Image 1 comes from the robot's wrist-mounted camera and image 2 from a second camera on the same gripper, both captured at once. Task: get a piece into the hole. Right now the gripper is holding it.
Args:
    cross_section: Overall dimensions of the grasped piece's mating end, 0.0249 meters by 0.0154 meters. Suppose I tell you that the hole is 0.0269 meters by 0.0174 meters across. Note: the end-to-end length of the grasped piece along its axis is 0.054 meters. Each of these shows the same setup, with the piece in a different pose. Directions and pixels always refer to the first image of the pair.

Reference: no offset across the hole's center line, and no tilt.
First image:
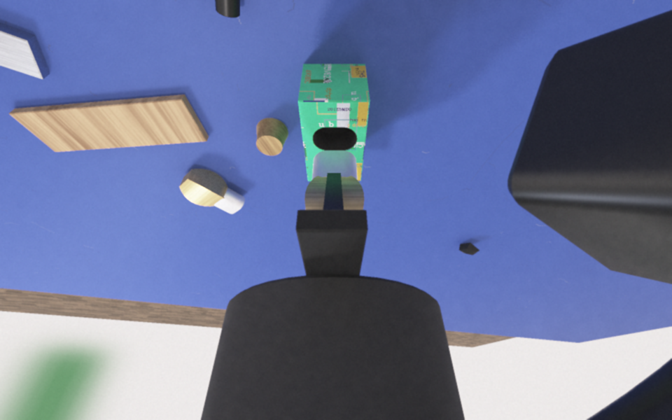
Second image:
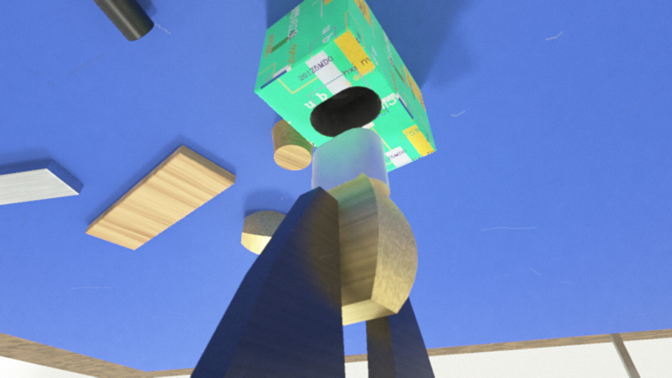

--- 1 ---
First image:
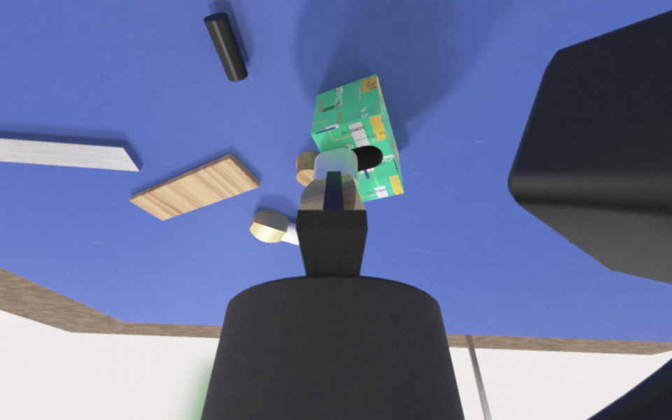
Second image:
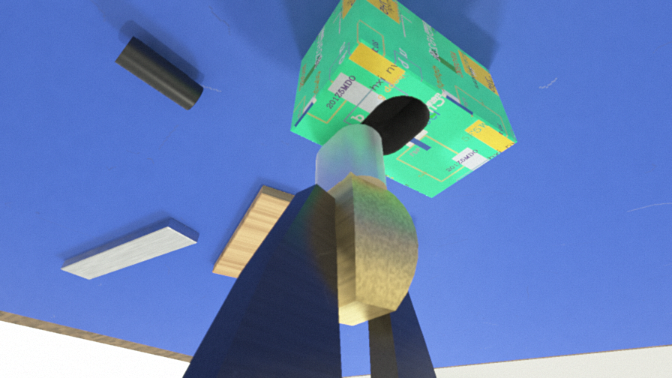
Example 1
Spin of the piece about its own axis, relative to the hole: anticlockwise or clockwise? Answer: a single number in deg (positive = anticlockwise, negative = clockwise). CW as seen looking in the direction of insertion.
-4
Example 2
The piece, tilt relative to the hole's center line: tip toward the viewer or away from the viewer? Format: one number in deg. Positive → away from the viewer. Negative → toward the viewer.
-3
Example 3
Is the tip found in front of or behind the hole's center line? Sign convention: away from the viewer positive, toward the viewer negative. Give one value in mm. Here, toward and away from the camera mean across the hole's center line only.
-4
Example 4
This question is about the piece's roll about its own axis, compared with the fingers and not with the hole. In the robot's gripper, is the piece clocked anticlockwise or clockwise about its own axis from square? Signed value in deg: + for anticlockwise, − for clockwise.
18
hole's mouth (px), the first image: (359, 159)
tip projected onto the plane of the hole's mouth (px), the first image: (336, 154)
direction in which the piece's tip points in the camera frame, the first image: [0.02, -0.82, 0.58]

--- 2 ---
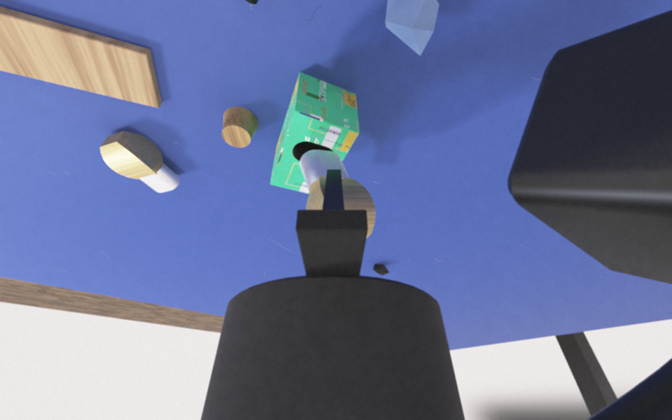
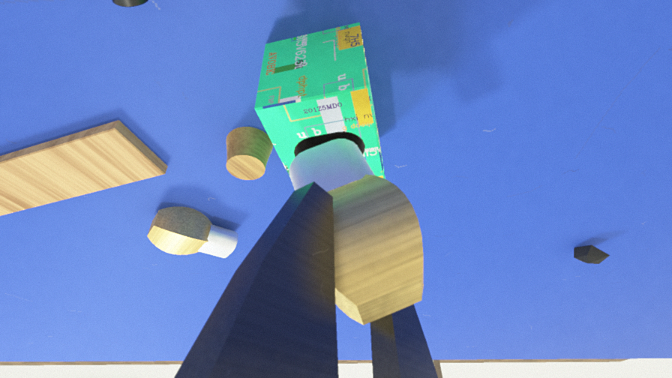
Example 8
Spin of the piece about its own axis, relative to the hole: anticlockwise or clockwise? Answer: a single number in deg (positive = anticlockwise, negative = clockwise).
-2
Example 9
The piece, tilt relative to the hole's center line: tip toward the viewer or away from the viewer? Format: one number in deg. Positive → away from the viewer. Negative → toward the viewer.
-3
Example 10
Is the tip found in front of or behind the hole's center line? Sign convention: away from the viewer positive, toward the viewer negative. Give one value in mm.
-10
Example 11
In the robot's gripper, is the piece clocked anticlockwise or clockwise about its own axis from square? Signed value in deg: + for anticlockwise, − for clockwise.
-24
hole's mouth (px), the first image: (314, 154)
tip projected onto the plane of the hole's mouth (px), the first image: (320, 142)
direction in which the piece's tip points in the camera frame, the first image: [-0.31, -0.81, 0.49]

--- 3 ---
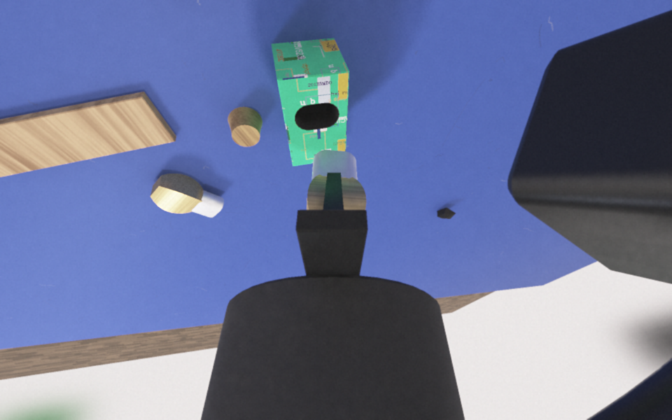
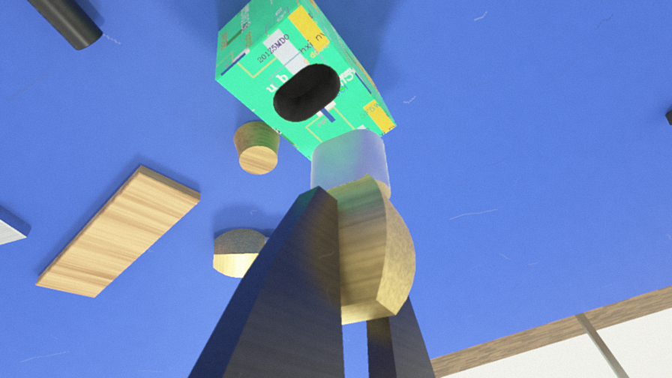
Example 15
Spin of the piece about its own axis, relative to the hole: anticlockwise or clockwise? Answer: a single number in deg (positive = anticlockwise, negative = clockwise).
-7
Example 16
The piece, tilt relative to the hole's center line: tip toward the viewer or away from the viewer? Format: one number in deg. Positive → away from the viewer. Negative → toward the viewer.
3
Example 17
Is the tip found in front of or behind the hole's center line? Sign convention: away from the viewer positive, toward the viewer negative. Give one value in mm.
10
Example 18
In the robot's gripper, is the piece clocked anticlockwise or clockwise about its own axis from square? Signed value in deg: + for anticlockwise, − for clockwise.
-7
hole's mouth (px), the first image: (317, 117)
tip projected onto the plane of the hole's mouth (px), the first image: (325, 127)
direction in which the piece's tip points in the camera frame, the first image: [0.00, -0.81, 0.59]
